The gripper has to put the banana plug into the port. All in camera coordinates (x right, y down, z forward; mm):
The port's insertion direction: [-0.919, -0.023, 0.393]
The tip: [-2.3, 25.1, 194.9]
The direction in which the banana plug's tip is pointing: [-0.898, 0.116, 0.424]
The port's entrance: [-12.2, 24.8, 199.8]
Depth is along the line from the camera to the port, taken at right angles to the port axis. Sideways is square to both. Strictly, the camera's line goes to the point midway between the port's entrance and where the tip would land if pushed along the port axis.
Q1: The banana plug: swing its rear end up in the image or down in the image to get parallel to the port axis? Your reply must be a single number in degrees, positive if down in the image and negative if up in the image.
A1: +8

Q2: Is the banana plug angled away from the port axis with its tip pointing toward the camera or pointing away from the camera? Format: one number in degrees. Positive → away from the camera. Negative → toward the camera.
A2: +3

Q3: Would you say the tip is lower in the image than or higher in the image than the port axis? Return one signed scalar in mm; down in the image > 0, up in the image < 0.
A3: +0.1
